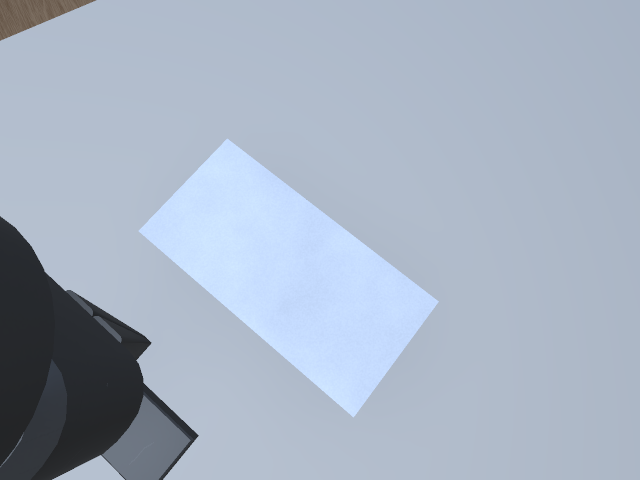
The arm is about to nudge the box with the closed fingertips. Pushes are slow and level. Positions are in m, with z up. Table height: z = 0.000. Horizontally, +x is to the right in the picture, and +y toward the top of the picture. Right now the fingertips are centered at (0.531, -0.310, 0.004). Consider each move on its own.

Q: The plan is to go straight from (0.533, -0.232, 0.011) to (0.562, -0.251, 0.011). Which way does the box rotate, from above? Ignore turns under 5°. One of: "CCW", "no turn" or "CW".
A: no turn

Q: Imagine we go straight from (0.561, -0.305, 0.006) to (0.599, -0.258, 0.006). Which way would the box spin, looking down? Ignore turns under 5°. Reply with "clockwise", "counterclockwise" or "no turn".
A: clockwise

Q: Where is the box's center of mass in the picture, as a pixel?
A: (287, 271)

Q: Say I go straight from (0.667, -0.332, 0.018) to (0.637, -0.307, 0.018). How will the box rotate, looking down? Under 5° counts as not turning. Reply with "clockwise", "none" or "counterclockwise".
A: none

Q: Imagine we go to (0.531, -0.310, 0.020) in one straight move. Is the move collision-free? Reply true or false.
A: true

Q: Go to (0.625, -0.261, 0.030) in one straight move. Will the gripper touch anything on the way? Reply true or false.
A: true

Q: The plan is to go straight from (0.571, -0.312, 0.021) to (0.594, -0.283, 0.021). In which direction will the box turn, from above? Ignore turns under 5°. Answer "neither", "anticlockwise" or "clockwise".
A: neither

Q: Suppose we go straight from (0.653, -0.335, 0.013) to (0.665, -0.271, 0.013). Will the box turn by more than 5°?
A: Yes

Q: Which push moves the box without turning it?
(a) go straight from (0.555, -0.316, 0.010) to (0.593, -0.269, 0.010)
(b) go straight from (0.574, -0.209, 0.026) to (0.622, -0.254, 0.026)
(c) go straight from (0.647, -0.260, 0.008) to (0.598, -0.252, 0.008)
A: (b)

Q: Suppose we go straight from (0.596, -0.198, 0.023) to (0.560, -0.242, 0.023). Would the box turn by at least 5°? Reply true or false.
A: true

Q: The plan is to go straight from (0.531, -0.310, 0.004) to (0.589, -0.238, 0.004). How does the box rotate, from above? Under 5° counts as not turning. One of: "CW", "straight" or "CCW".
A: CW

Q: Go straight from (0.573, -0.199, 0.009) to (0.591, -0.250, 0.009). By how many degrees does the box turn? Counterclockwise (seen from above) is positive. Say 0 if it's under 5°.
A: 17
